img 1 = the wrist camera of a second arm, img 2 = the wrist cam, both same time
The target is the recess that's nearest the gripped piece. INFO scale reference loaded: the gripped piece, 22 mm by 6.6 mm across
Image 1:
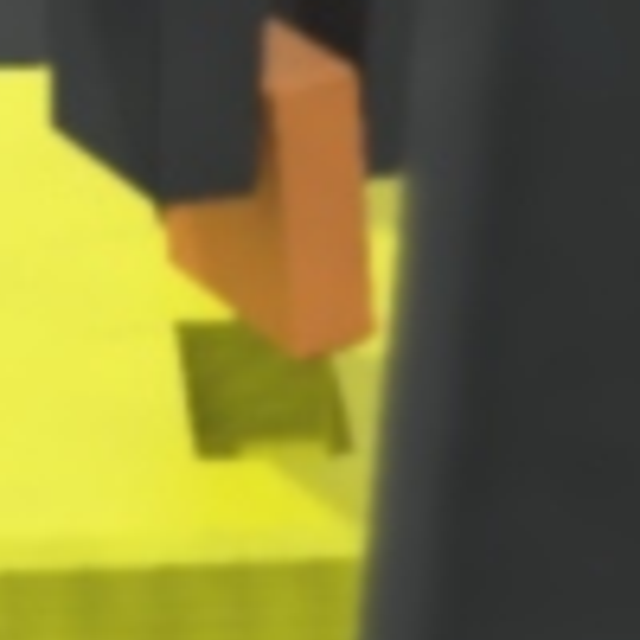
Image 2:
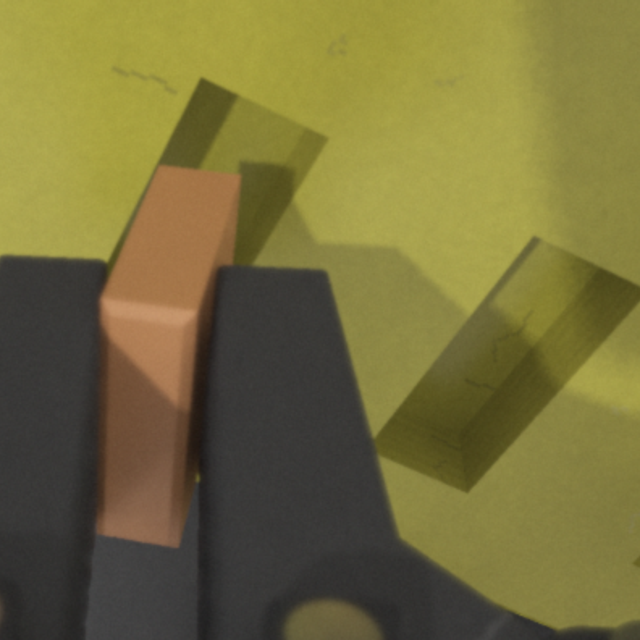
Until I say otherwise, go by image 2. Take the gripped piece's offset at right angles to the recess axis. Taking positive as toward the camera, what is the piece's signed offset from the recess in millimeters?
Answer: -0.7 mm

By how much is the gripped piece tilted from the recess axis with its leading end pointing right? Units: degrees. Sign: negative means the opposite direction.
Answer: 6

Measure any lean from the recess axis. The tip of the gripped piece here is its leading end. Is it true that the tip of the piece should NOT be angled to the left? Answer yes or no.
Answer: no

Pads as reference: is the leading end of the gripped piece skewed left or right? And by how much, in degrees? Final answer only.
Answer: right, 9°

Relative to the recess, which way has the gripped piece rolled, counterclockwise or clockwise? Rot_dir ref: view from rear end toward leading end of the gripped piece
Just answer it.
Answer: counterclockwise

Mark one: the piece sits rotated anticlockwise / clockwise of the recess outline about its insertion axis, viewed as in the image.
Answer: anticlockwise
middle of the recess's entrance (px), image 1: [261, 385]
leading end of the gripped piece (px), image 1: [271, 307]
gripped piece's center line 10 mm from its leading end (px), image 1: [259, 184]
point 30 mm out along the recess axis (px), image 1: [263, 2]
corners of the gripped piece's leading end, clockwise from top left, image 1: [182, 273], [240, 255], [363, 343], [303, 362]
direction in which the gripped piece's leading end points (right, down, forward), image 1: [0.14, 0.81, 0.57]
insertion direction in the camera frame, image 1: [0.04, 0.83, 0.55]
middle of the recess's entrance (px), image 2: [193, 238]
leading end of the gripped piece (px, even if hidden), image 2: [192, 283]
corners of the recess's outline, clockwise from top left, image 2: [200, 76], [329, 138], [187, 372], [75, 324]
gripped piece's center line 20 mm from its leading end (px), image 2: [146, 422]
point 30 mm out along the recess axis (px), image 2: [163, 449]
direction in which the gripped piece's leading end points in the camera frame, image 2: [0.23, -0.64, 0.74]
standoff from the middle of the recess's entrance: 6.5 mm
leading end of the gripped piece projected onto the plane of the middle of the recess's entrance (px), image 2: [197, 245]
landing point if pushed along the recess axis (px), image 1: [270, 387]
